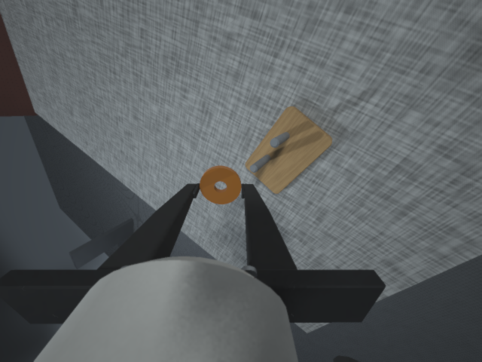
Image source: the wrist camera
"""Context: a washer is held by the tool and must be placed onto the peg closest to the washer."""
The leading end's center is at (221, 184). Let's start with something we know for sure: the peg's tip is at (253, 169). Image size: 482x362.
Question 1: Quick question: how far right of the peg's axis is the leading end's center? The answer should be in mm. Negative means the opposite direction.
-0.5
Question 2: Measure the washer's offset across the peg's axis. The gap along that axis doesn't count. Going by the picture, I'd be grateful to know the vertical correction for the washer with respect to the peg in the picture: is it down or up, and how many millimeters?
Down, 8.1 mm
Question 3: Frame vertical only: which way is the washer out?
Toward the top
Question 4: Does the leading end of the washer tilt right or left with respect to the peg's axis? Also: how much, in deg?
28° left
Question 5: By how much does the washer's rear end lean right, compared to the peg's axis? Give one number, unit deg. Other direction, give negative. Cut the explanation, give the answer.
28
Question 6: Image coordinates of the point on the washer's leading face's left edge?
(201, 184)
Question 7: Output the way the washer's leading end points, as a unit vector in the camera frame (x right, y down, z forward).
[-0.01, -0.45, 0.89]
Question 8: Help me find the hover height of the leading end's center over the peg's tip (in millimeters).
63.0
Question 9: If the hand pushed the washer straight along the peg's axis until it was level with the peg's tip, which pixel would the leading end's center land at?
(252, 162)
